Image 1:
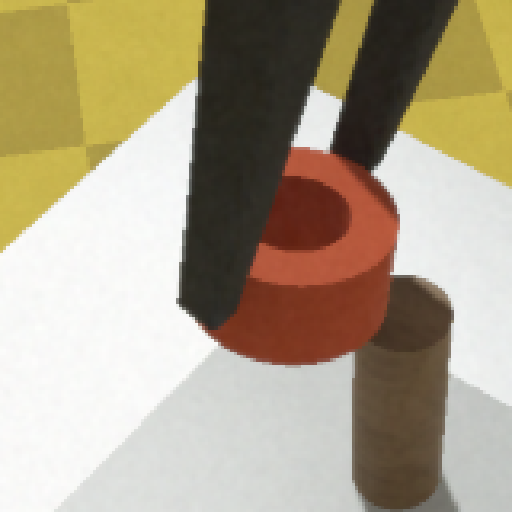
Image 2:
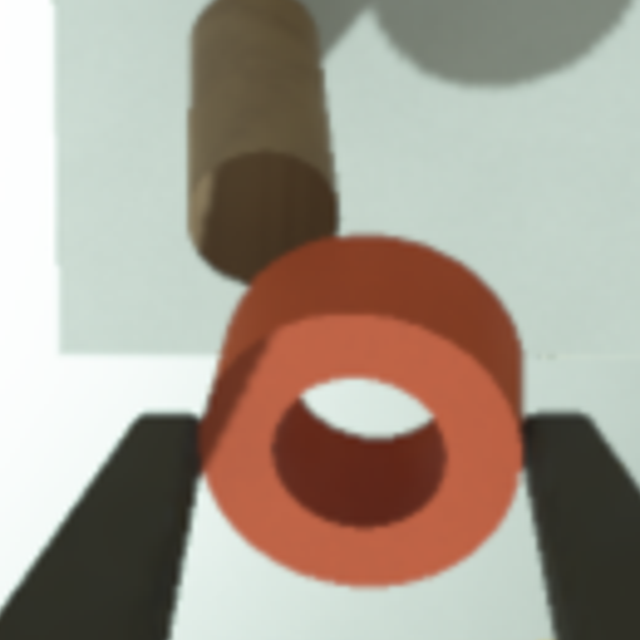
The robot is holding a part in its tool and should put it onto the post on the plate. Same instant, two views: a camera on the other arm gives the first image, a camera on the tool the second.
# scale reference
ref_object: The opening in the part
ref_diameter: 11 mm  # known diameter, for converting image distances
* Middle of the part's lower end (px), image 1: (286, 295)
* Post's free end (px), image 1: (403, 312)
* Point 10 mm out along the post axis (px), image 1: (407, 246)
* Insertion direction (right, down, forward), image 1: [0.03, 0.56, 0.83]
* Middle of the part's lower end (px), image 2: (373, 365)
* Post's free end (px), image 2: (264, 219)
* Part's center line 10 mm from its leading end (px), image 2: (360, 449)
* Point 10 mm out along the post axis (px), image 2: (268, 296)
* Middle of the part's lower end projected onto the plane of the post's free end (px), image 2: (370, 340)
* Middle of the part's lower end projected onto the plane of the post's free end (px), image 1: (286, 316)

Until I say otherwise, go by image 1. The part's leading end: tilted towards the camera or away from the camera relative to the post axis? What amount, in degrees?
Towards, 7°

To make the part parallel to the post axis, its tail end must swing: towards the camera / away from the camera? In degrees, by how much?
Towards, 7°

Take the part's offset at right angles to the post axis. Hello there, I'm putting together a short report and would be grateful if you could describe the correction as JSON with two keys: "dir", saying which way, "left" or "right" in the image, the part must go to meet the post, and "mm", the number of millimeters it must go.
{"dir": "right", "mm": 12}

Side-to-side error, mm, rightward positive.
-12 mm

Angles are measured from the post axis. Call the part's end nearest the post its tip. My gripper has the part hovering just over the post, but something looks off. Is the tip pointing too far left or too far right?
Too far left.

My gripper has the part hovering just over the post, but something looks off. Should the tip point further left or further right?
Further right.

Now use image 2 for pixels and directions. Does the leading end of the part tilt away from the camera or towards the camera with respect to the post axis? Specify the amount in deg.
Away, 1°
